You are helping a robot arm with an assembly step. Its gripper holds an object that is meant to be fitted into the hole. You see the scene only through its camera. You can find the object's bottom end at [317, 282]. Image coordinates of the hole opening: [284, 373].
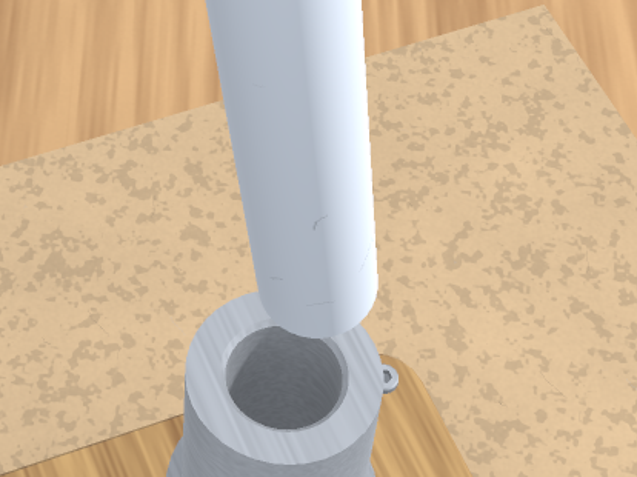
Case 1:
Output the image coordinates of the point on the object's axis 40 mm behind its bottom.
[292, 76]
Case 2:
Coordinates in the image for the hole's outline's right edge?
[342, 382]
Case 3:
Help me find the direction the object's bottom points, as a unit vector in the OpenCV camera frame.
[0.14, 0.56, 0.82]
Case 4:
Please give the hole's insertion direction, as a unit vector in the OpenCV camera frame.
[0.02, 0.66, 0.75]
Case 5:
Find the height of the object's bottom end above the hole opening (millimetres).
24.1 mm
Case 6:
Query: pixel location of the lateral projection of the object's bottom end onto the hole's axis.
[297, 255]
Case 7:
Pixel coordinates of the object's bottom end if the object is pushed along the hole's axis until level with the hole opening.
[302, 400]
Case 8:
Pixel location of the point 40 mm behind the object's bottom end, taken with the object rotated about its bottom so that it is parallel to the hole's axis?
[350, 27]
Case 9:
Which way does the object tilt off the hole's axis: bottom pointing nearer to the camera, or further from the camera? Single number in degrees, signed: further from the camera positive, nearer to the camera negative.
8.0
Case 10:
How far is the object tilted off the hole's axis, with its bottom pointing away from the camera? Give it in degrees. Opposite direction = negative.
8.0
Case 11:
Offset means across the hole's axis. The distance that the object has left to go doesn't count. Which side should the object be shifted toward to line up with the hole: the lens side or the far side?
the far side
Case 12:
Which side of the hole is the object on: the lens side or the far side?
the lens side
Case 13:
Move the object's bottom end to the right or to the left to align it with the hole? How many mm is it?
left, 2.4 mm
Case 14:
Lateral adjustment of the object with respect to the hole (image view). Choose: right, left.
Left
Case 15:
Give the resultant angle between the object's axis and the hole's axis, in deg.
10.1 degrees
